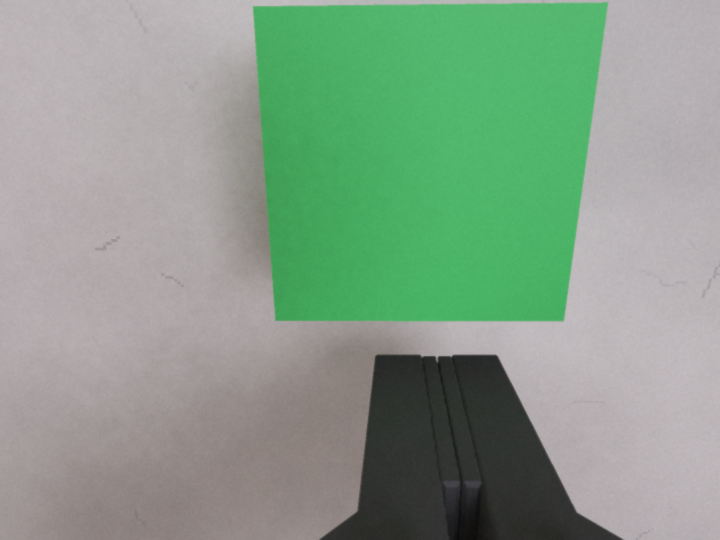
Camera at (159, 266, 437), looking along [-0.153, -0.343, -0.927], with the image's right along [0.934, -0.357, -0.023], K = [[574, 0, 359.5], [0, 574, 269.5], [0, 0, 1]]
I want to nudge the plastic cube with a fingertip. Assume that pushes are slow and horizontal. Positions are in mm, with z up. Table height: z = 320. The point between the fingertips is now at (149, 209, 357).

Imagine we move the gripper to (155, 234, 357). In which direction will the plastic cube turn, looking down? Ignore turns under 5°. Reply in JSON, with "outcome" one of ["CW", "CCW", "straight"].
{"outcome": "straight"}
